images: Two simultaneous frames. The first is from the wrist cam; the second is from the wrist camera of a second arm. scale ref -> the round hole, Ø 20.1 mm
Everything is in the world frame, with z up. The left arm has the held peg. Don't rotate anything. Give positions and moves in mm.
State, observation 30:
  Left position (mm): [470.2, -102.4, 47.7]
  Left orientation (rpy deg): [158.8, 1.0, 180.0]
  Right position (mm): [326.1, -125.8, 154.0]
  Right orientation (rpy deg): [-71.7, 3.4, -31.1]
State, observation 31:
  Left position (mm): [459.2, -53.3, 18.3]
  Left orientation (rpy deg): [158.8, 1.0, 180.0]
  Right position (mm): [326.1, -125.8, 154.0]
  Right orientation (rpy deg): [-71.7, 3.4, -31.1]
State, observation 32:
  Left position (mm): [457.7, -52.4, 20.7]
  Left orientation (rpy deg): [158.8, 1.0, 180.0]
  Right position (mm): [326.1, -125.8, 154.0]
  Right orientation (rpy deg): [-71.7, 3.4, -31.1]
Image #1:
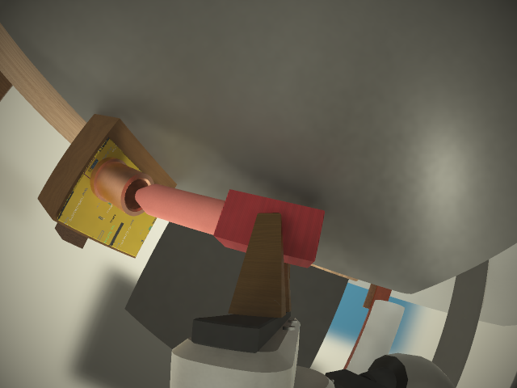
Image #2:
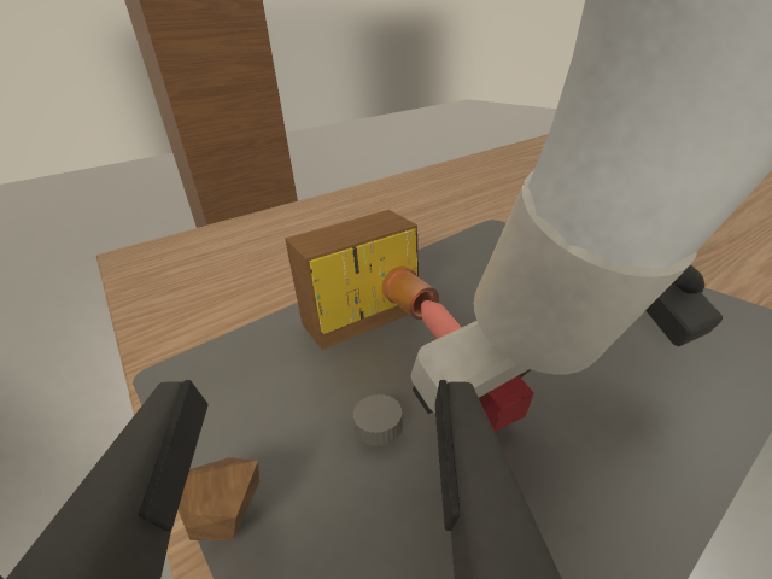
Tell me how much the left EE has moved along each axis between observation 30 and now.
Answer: [-12.5, 50.0, -27.0]

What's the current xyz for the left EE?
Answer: [457.7, -52.4, 20.7]

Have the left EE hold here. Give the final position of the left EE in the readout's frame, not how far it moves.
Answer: [457.7, -52.4, 20.7]
